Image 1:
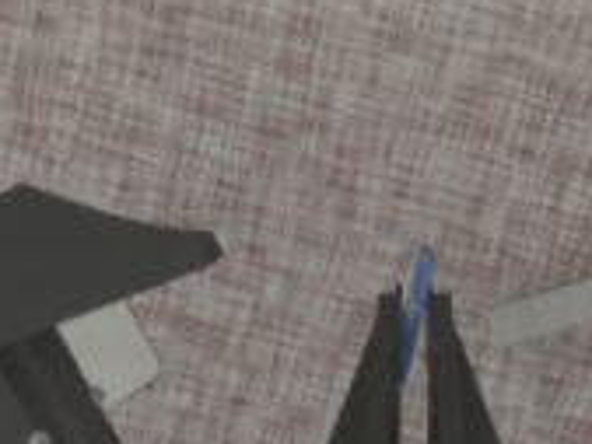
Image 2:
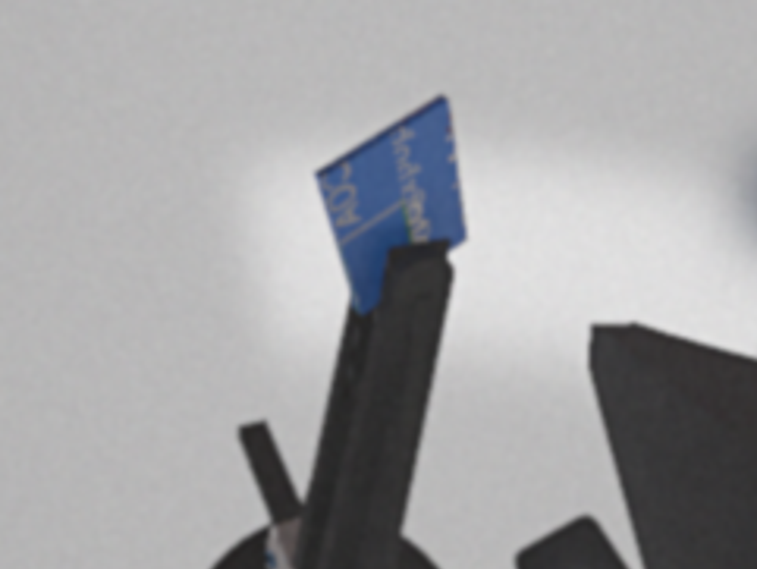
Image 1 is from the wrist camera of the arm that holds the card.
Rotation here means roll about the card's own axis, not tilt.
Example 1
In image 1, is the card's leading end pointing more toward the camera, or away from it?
Away

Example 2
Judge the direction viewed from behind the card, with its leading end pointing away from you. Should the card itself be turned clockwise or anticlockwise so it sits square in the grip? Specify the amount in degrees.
Anticlockwise, 13°

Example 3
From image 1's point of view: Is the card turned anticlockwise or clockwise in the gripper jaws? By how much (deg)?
Clockwise, 13°

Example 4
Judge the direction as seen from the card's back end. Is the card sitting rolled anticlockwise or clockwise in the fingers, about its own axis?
Clockwise
